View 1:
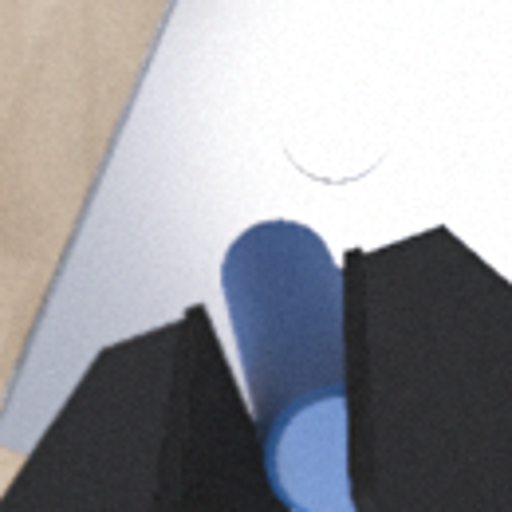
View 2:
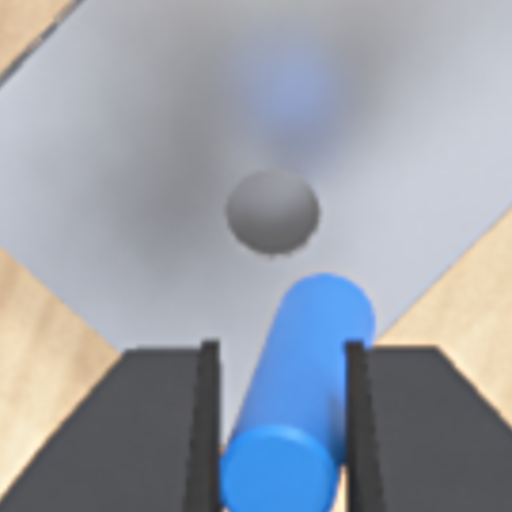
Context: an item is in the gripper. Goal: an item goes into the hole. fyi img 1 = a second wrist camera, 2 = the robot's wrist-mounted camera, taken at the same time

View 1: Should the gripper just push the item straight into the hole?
Not yet. Tilt the item's rear end 6.5° to the left and 2.4° away from the viewer, pivoting on its tip. Move the item 4.2 mm to the right and 1.3 mm toward the viewer. Then guide it straight in.
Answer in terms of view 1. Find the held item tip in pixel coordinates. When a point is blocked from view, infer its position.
[277, 272]
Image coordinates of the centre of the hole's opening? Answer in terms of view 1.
[335, 131]
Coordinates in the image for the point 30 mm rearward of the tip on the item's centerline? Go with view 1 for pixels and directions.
[329, 430]
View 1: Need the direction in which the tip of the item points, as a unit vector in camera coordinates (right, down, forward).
[-0.11, -0.14, 0.98]
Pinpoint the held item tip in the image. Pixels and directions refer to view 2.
[326, 318]
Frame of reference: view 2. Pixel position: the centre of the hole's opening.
[272, 215]
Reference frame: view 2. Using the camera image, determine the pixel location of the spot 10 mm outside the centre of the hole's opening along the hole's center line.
[272, 245]
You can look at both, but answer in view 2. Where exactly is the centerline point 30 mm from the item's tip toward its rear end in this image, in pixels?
[283, 461]
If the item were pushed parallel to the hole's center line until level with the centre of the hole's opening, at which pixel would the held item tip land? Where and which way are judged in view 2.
[319, 218]
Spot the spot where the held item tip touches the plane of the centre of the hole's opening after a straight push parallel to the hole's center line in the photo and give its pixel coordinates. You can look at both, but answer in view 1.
[283, 146]
